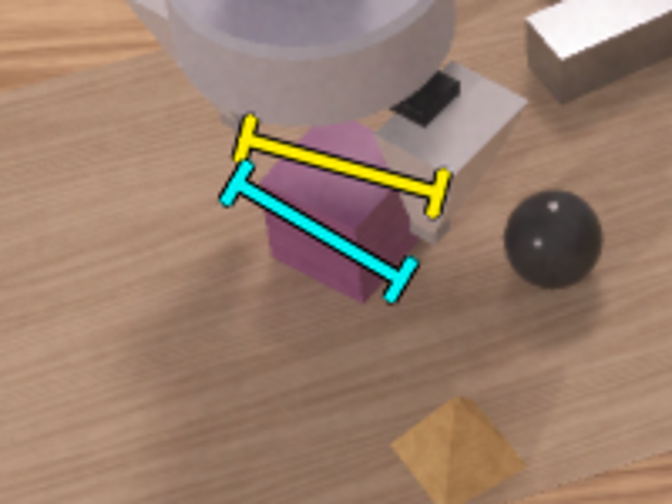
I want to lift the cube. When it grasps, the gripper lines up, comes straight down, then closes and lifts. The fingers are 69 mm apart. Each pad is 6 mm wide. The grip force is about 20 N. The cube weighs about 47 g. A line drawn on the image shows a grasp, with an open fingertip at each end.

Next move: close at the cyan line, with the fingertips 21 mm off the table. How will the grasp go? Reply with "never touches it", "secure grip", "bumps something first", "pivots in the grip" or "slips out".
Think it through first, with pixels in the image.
Open fingertips: (236, 182) and (400, 279)
Way in: clear.
The fingers overlap it by 16 mm from their tips.
Width at the pads: 37 mm
Once gripped, the pads press on it head-on.
Weight: about 47 g
Center of mass: (345, 206), 16 mm horizontally from the middle of where it's gripped
The pads can hold that.
Answer: secure grip
